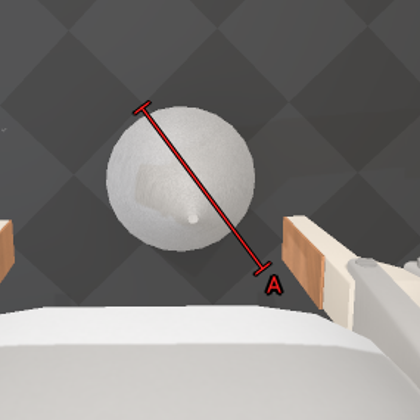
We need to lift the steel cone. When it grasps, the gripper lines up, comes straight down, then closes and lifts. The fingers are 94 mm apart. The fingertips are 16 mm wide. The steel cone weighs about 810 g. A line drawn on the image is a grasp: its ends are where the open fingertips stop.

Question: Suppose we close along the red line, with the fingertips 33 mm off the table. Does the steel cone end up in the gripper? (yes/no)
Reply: no
